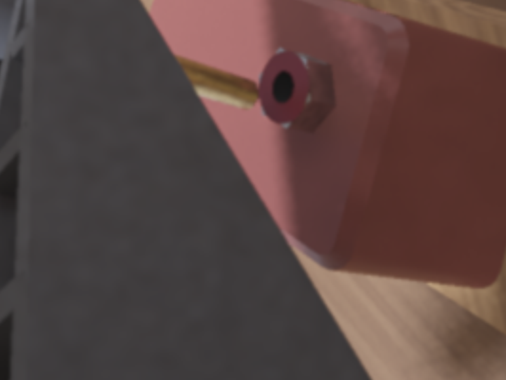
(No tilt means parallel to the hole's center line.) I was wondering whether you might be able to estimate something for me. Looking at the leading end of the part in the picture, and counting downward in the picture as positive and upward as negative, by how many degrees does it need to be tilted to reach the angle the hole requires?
-5°

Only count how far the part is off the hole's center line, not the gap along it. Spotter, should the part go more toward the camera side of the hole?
Yes

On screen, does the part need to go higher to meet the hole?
Yes

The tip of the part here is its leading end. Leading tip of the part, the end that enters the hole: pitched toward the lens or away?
Toward the lens

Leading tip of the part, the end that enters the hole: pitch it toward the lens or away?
Away

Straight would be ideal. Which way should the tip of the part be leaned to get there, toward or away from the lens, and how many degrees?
Away from the lens, 4°
